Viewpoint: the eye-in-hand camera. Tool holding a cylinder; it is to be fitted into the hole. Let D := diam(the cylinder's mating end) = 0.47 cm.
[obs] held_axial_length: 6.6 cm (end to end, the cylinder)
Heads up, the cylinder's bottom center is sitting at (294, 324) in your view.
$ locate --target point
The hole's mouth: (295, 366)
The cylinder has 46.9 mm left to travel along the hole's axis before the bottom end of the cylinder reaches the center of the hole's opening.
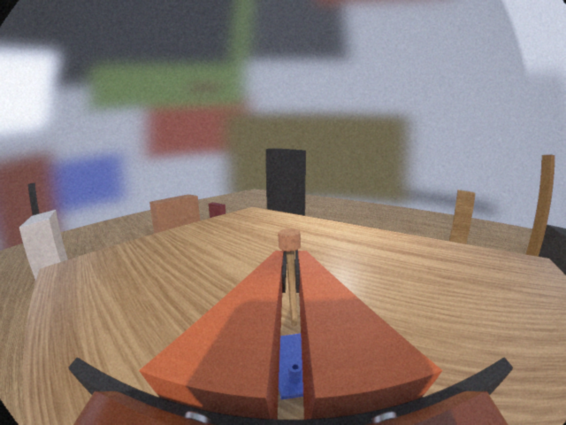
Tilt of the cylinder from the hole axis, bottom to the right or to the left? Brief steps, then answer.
Bottom at (294, 324)
50 mm back along its center line: (290, 258)
If it were straight, that would be at (295, 260)
The difference has a component of 4.7 px to the left
At about 1.77 px/mm, that's 4.7 / 1.77 = 2.7 mm
Its rear end leans asin(2.7 / 50) = 3° that way, so its bottom points to the right
Final answer: Right
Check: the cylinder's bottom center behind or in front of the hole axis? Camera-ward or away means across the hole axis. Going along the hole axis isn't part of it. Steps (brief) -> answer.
Bottom at (294, 324), hole at (295, 366)
Gap along the axis ≈ 46.9 mm
Pushed straight in, it lands at (293, 363)
Its miss has a component of 3.4 px away from the viewer
Scale that way ≈ 0.95 px/mm
Offset = 3.4 / 0.95 = 3.6 mm
Final answer: Behind
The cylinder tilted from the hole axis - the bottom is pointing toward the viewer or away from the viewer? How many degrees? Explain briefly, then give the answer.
Bottom at (294, 324)
50 mm back along its center line: (290, 258)
If it were straight, that would be at (295, 260)
The difference has a component of 1.3 px away from the viewer
At about 0.79 px/mm, that's 1.3 / 0.79 = 1.6 mm
Its rear end leans asin(1.6 / 50) = 2° that way, so its bottom points toward the viewer
Final answer: Toward, 2°
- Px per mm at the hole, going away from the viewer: 1.0
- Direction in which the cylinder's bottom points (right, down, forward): [0.05, 0.98, 0.21]
